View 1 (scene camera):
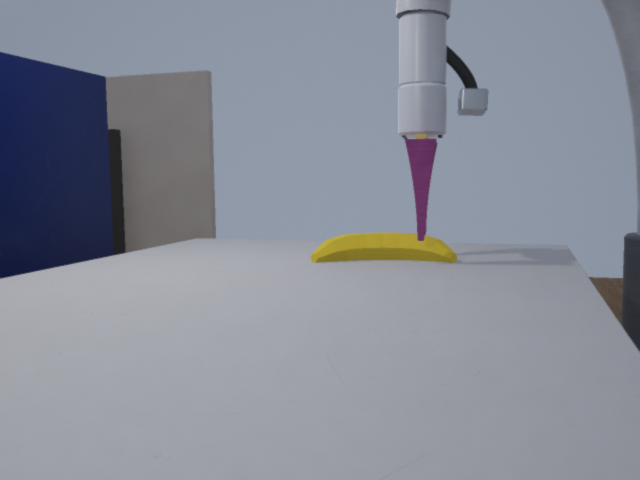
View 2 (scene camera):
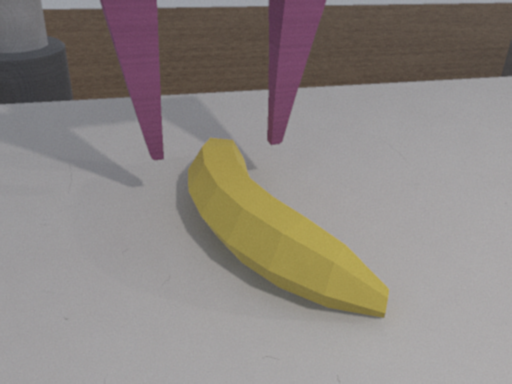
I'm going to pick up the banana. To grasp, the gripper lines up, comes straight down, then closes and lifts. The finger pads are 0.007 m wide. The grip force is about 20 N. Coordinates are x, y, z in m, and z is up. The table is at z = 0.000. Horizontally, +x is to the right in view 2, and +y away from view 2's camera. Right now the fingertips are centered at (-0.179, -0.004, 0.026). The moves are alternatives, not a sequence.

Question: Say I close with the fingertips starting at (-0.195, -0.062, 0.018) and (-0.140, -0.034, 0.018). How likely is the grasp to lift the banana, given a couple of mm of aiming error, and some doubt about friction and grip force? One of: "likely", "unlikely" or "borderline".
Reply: borderline

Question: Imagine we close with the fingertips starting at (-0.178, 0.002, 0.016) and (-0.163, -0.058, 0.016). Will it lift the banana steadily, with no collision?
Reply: No

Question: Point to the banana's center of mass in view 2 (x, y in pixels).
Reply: (248, 207)
